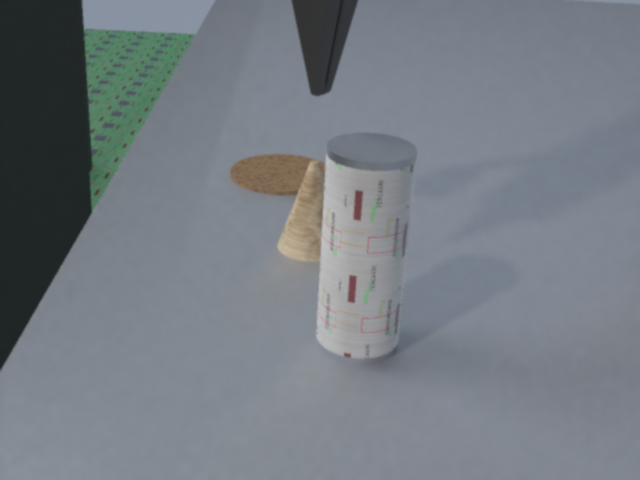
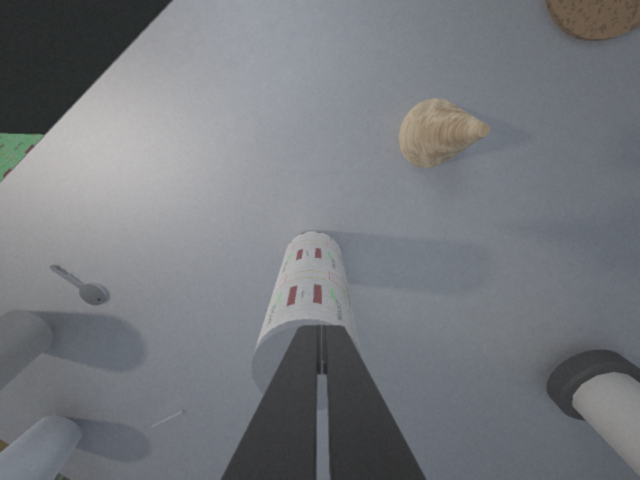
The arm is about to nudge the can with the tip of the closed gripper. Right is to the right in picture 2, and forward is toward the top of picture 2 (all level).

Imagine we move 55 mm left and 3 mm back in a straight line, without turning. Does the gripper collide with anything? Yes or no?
No
